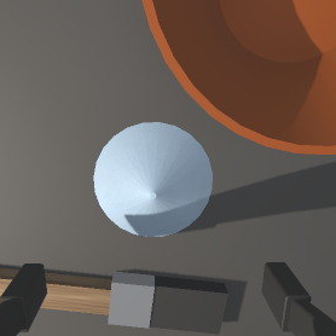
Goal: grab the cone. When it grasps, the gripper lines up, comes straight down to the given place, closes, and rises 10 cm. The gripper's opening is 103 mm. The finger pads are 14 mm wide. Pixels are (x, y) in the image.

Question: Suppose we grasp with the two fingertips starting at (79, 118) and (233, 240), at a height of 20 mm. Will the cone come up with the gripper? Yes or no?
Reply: No
